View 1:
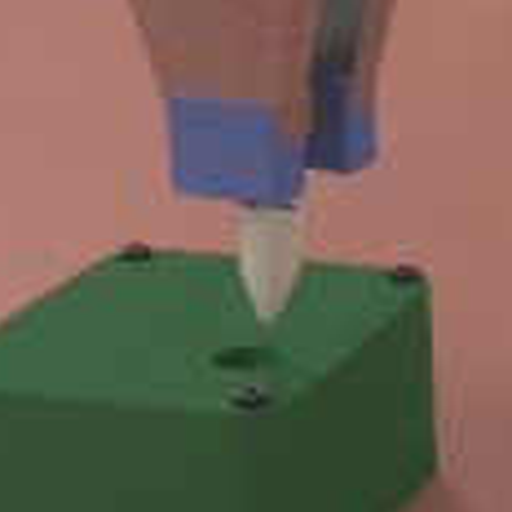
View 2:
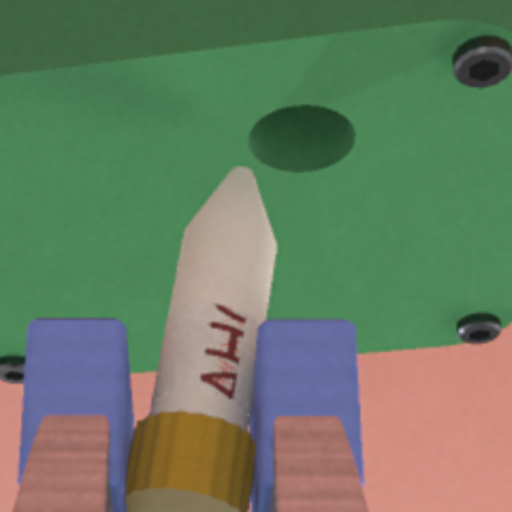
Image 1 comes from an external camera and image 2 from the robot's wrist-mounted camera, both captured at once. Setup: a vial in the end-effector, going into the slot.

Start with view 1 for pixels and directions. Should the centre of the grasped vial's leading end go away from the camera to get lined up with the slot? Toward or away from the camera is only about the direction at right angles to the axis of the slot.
No
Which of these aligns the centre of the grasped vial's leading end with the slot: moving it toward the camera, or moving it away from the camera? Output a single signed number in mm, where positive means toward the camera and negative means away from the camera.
5.0
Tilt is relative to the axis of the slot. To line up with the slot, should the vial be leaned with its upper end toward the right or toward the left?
Its upper end should be leaned toward the left.
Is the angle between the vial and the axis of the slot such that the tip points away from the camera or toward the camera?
Toward
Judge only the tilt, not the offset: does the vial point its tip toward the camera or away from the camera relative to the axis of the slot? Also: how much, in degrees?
Toward, 7°
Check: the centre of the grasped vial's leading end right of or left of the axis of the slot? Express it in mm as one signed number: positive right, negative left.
3.7
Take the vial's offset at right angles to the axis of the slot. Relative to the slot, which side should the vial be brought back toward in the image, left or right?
Left
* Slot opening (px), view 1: [246, 357]
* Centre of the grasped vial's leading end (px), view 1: [267, 320]
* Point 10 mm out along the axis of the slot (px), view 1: [242, 297]
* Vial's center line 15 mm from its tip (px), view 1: [271, 227]
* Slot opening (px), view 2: [301, 139]
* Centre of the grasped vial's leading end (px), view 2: [241, 173]
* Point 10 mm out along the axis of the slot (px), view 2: [305, 221]
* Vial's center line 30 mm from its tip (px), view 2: [196, 438]
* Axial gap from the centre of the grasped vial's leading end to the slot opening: 4.3 mm
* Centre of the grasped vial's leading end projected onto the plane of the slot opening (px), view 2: [241, 139]
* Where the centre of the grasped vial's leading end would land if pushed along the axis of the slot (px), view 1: [269, 346]
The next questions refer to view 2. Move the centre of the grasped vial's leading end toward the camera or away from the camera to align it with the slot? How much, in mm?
Away, 0.4 mm
